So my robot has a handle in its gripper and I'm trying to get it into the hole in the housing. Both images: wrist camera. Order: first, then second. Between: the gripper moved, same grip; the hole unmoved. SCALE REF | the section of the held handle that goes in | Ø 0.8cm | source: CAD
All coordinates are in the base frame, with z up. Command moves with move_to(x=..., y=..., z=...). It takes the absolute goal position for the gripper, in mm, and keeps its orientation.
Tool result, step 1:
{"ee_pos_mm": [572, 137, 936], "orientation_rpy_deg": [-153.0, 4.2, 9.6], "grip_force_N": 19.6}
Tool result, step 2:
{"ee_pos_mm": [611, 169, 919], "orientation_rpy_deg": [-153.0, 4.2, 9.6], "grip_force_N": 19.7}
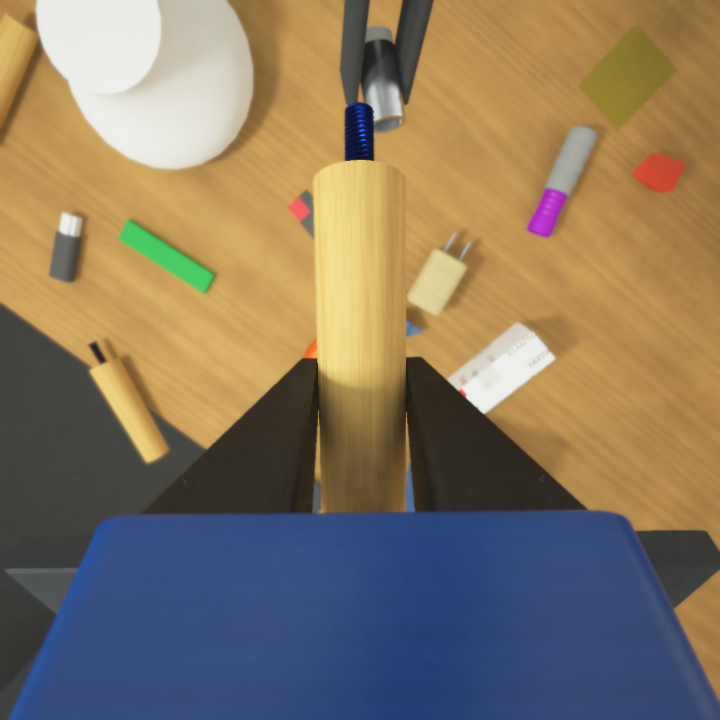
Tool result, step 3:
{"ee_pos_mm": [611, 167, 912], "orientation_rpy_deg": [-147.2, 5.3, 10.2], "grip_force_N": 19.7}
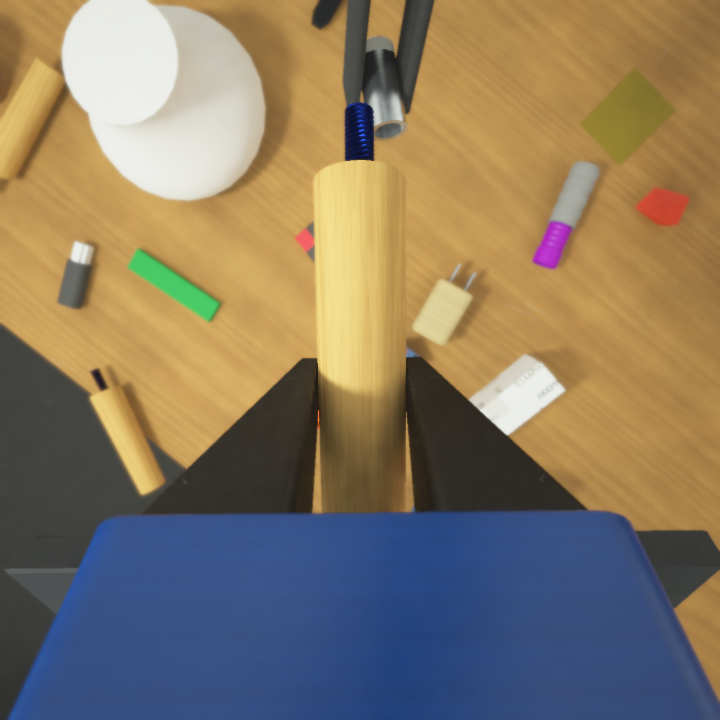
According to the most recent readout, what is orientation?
[-147.2, 5.3, 10.2]
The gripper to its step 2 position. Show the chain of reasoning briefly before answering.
Now at [611, 167, 912]
Move by [0, 2, 7]
x: 611 + 0 = 611
y: 167 + 2 = 169
z: 912 + 7 = 919
Answer: move_to(x=611, y=169, z=919)
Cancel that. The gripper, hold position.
move_to(x=611, y=167, z=912)
